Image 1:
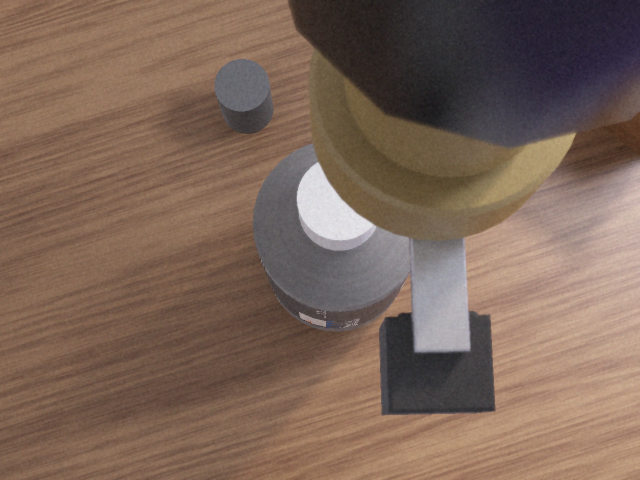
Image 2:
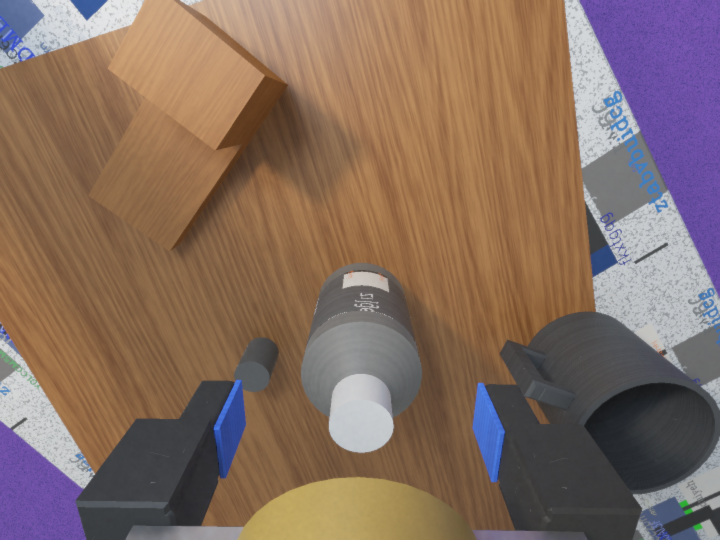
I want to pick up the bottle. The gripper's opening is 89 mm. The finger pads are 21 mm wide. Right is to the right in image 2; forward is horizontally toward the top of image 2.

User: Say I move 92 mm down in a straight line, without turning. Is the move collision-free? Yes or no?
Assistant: No
